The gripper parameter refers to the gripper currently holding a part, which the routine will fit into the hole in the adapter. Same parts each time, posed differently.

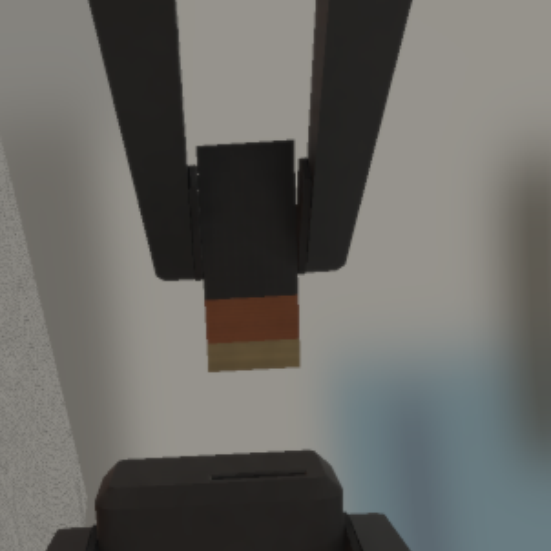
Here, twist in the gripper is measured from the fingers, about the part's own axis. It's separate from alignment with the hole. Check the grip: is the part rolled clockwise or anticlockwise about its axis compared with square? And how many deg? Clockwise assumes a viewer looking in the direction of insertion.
0 degrees
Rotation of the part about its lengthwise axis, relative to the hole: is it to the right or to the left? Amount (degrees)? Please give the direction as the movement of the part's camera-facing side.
0 degrees
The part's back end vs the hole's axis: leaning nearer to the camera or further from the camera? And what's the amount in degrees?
0 degrees
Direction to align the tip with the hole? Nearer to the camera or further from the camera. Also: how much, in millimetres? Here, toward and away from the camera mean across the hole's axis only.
0.0 mm
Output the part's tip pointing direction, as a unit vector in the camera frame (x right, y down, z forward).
[0.06, 0.97, 0.25]

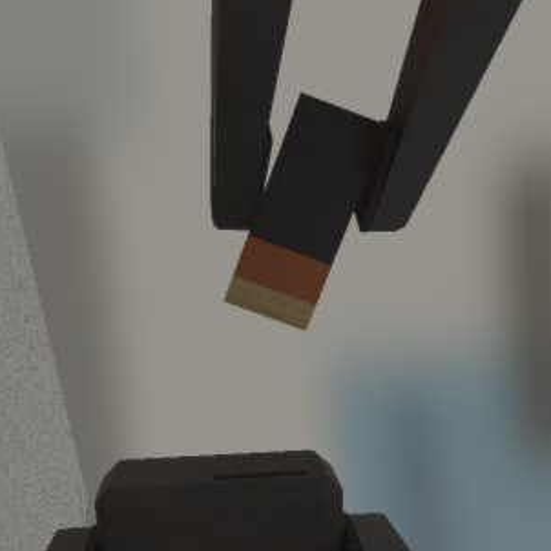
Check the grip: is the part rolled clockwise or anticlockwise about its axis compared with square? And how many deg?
Clockwise, 9 degrees
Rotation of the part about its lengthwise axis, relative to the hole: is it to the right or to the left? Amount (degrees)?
Left, 1 degree
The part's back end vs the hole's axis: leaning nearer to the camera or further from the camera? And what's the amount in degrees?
Nearer, 1 degree
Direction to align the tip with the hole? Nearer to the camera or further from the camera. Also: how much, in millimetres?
Nearer, 7.2 mm
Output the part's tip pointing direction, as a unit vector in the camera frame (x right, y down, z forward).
[-0.33, 0.90, 0.27]

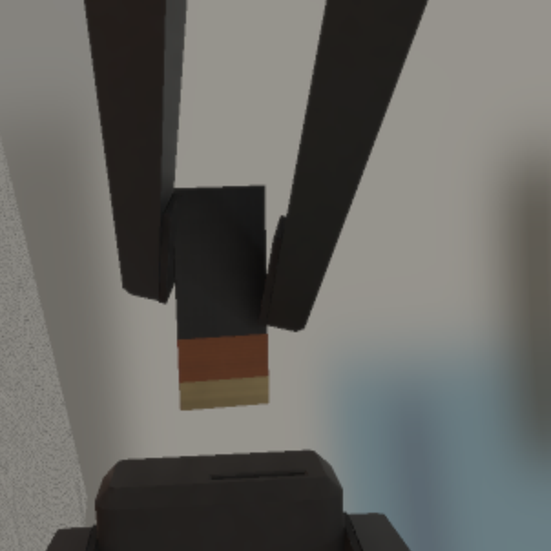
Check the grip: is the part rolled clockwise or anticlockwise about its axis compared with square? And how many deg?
Anticlockwise, 21 degrees
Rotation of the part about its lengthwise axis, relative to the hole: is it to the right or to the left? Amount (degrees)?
Right, 12 degrees
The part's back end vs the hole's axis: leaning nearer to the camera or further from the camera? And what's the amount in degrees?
Further, 1 degree
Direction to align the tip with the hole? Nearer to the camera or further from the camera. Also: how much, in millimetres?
Nearer, 0.3 mm
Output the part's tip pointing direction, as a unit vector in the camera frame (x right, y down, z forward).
[0.04, 0.97, 0.23]
